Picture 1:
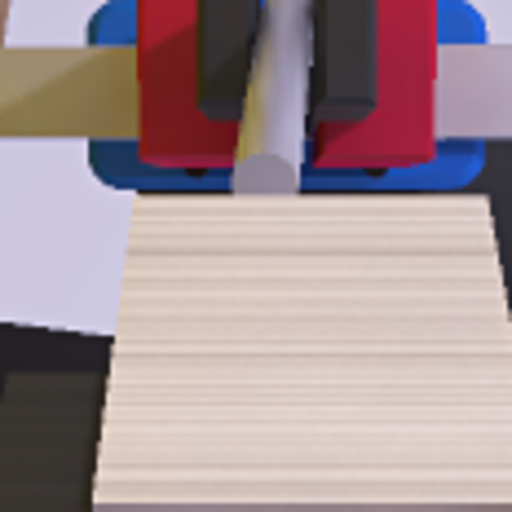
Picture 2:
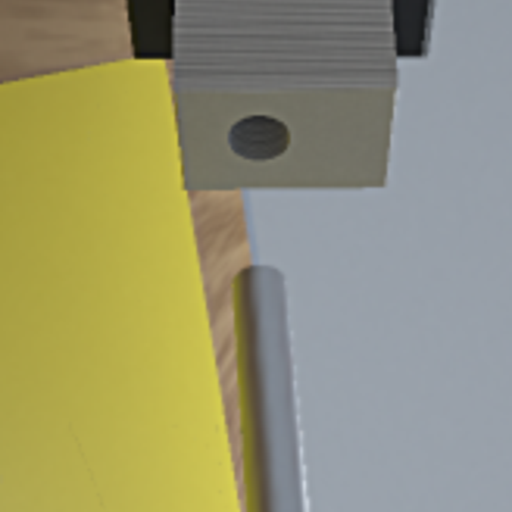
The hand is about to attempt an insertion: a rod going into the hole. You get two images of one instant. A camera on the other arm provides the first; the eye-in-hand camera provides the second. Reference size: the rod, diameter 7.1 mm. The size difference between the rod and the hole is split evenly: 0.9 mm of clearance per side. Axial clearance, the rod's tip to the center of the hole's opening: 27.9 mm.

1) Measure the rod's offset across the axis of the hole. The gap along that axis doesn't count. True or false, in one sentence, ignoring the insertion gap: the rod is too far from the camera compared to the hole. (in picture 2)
False, it is not too far from the camera.

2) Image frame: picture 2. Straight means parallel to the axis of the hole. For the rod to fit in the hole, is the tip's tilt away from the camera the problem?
Yes

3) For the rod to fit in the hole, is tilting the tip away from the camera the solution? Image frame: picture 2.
No

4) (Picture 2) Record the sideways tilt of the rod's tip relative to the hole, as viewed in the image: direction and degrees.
Left, 2°

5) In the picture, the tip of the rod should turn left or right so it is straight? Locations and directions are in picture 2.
right
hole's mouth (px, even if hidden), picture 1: (267, 299)
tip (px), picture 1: (265, 185)
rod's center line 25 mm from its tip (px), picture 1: (276, 100)
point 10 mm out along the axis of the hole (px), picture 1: (267, 242)
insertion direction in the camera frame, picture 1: [0.00, 0.59, -0.81]
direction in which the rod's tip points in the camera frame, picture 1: [-0.04, 0.50, -0.87]
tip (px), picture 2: (259, 284)
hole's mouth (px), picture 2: (259, 138)
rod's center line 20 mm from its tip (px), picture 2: (268, 407)
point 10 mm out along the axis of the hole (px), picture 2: (260, 194)
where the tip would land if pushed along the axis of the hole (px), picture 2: (255, 119)
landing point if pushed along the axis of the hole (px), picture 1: (262, 334)
